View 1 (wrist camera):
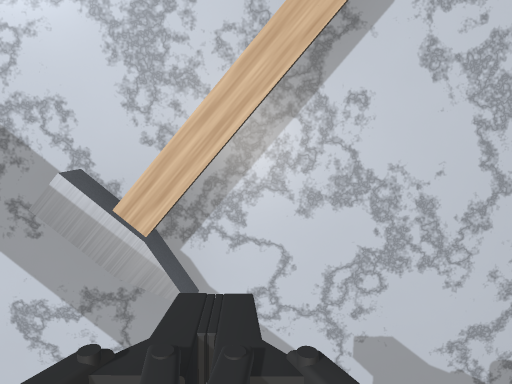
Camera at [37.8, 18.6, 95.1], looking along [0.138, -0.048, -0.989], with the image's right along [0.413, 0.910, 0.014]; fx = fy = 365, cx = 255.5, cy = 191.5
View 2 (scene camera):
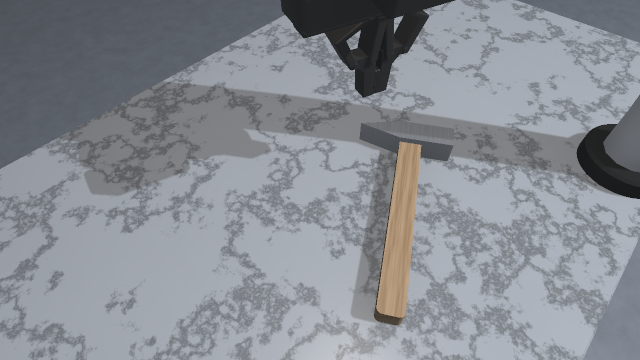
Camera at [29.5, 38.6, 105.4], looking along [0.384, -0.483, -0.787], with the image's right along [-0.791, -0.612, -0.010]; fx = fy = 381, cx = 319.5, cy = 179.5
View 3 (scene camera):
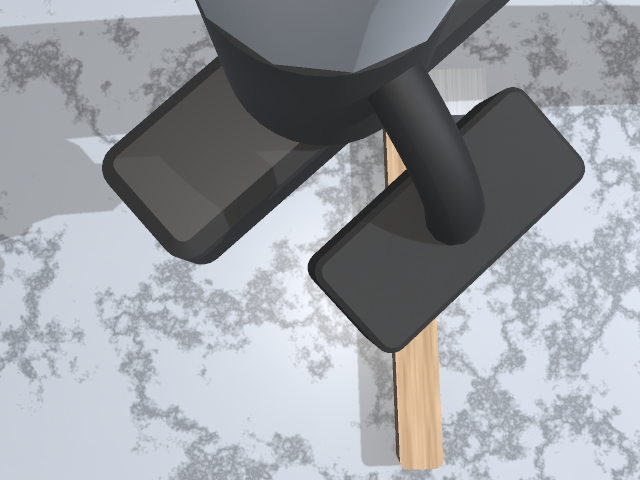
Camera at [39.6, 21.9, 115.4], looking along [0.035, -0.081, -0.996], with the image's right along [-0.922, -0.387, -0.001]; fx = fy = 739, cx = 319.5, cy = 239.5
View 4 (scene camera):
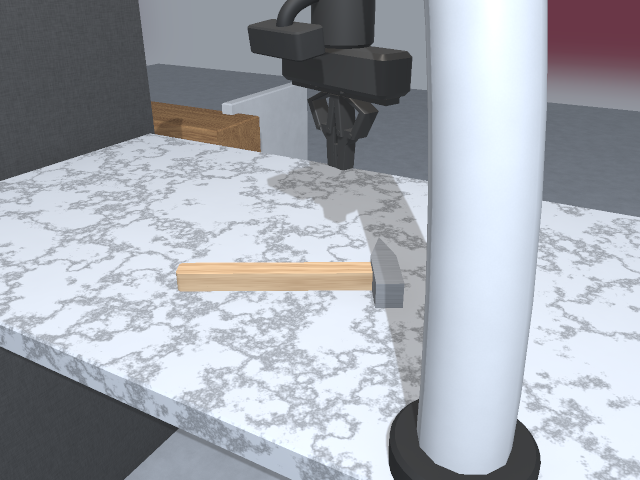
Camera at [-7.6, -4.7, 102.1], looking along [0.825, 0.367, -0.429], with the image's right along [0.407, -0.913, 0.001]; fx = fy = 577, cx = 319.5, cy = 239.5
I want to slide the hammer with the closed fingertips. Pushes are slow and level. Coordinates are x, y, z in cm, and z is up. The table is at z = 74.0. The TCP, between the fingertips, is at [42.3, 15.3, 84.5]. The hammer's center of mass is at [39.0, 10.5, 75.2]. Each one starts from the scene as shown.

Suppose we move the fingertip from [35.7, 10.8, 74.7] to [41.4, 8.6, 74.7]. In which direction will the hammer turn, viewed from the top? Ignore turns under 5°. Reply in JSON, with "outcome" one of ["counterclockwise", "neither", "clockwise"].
{"outcome": "counterclockwise"}

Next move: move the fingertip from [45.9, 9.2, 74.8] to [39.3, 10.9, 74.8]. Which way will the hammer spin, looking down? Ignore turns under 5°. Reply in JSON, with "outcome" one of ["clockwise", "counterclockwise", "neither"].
{"outcome": "counterclockwise"}

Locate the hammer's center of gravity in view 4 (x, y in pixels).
[372, 275]
